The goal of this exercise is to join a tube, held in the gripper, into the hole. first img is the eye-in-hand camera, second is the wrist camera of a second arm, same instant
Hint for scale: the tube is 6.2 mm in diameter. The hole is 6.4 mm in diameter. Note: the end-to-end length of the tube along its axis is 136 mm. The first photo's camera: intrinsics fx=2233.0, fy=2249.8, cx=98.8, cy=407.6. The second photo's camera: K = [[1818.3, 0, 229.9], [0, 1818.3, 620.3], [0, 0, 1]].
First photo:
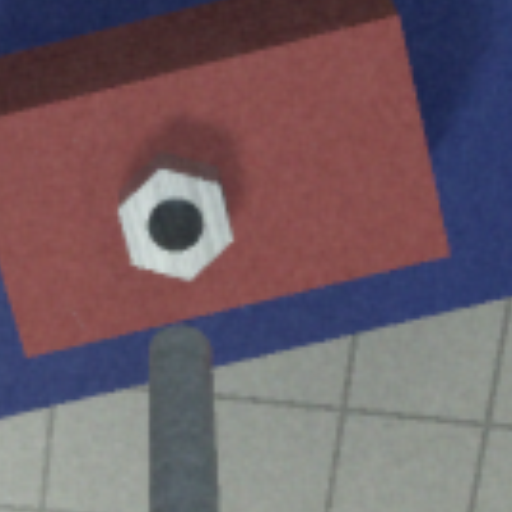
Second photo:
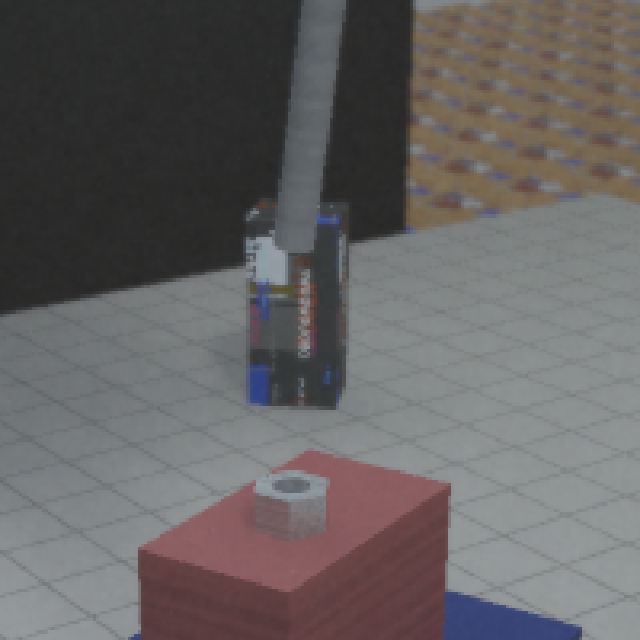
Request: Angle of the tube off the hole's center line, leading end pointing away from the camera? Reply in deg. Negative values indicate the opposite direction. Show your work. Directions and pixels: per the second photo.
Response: If it were straight, the tube would be seen about 75° from end-on
It's seen about 68° from end-on
Its tail end leans 75 - 68 = 7° nearer to the camera, so its leading end points further from the camera
Answer: +7

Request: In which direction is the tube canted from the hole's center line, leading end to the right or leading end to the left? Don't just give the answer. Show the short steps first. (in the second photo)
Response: Leading end at (293, 245)
30 mm back along its center line: (317, 50)
If it were straight, that would be at (294, 43)
The difference has a component of 23.2 px to the right
At about 6.88 px/mm, that's 23.2 / 6.88 = 3.4 mm
Its tail end leans asin(3.4 / 30) = 7° that way, so its leading end points to the left
Answer: Left
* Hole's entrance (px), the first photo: (175, 225)
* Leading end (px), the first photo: (179, 353)
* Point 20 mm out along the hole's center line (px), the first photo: (177, 284)
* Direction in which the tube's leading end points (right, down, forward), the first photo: [0.02, -0.53, 0.85]
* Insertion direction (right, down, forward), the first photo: [0.02, -0.38, 0.92]
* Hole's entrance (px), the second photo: (291, 485)
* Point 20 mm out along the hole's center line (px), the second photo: (292, 369)
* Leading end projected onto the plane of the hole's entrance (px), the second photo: (291, 485)
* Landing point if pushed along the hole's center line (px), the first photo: (175, 224)

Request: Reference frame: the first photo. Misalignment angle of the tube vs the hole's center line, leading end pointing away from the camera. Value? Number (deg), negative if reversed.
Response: -9

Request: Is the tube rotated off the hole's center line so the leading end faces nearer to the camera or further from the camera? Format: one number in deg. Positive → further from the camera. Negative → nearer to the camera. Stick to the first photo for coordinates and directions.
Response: -9
